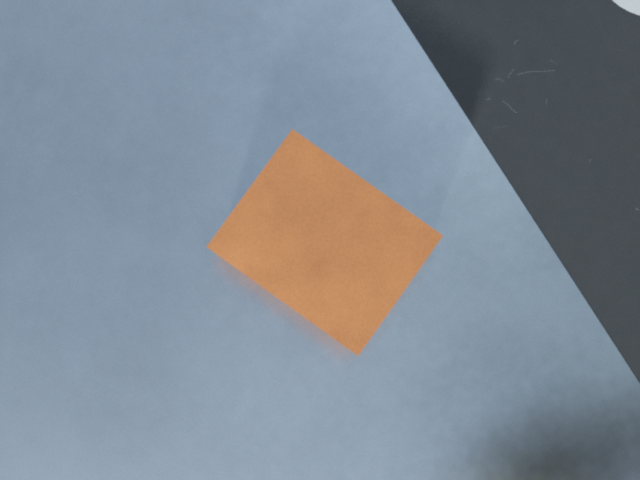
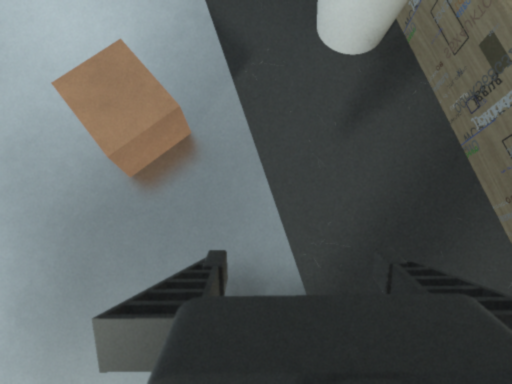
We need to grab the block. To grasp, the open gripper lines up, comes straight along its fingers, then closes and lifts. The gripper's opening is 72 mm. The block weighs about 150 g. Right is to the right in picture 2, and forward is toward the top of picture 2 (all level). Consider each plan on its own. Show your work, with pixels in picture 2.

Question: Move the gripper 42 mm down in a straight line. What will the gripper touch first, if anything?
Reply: Path of the gripper's tip: [300, 264] to [292, 270]
Height above the table: 69 mm to 27 mm
Nothing is in the way.
Answer: Nothing

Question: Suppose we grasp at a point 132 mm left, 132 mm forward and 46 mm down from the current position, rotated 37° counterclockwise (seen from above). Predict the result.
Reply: Open fingertips: [67, 116] and [150, 65]
Their height above the table: 23 mm
Way in: clear.
The fingers overlap it by 23 mm from their tips.
Width at the pads: 58 mm
Once gripped, the pads press on it head-on.
Weight: about 150 g
Center of mass: [125, 109]
The pads can hold that.
Answer: It's held firmly, and lifts cleanly.
